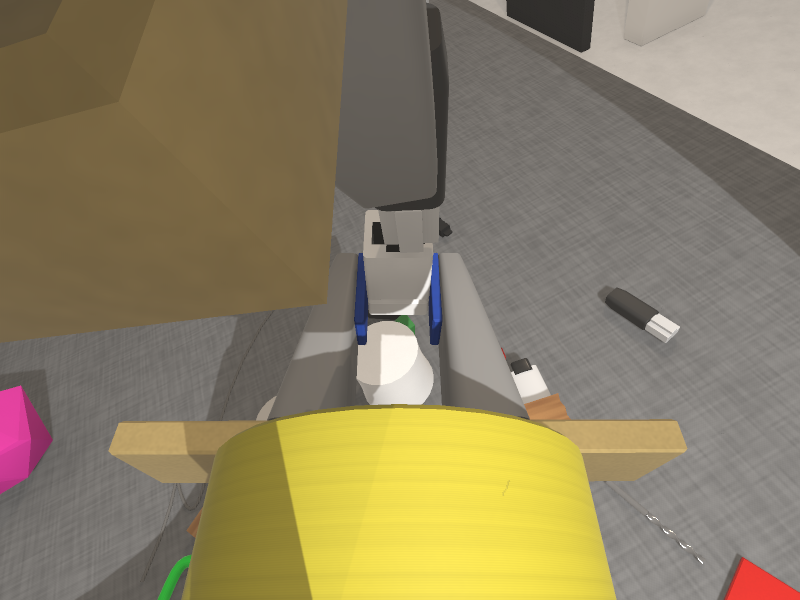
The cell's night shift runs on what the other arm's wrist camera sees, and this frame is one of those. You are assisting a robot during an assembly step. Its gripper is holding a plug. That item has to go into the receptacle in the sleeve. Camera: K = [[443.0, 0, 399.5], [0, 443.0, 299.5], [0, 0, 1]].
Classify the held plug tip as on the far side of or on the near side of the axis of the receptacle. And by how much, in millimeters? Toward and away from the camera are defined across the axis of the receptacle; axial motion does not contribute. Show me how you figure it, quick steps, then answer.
Tip at (411, 231), receptacle at (398, 232)
Gap along the axis ≈ 3.0 mm
Pushed straight in, it lands at (411, 240)
Its miss has a component of 7.6 px to the near side
Scale that way ≈ 3.29 px/mm
Offset = 7.6 / 3.29 = 2.3 mm
=> 2.3 mm to the near side
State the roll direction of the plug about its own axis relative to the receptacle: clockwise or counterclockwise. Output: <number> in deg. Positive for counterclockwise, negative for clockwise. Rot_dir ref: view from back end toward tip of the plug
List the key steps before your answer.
Across its tip, its midline runs from (384, 232) to (438, 230)
Matched to the receptacle, that would run from (384, 232) to (438, 230)
So it's rolled about 0°
=> 0
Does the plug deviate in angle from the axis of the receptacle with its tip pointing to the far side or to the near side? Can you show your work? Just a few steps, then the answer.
If it were straight, the plug would be seen about 43° from end-on
It's seen about 33° from end-on
Its back end leans 43 - 33 = 10° to the near side, so its tip points to the far side
=> Far side
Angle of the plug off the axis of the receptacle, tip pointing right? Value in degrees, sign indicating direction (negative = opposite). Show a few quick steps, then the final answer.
Tip at (411, 231)
10 mm back along its center line: (409, 203)
If it were straight, that would be at (412, 196)
The difference has a component of 3.4 px left
At about 5.03 px/mm, that's 3.4 / 5.03 = 0.7 mm
Its back end leans asin(0.7 / 10) = 4° that way, so its tip points right
=> 4
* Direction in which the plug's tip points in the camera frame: [0.07, 0.41, 0.91]
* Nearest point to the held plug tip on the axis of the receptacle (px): (398, 223)
